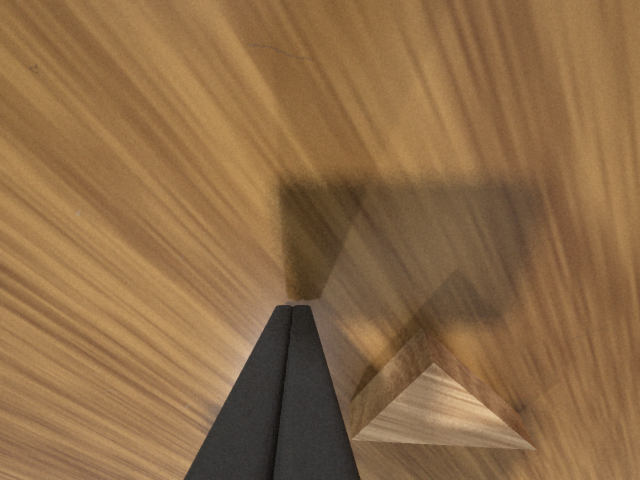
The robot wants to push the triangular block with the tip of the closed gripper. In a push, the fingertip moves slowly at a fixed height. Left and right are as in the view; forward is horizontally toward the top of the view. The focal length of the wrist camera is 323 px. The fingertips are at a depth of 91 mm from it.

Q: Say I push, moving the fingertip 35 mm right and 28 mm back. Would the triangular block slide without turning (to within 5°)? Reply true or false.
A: true

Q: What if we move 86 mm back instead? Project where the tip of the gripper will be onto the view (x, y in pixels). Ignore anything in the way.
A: (303, 464)

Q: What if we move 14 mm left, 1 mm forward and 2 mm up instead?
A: (241, 326)
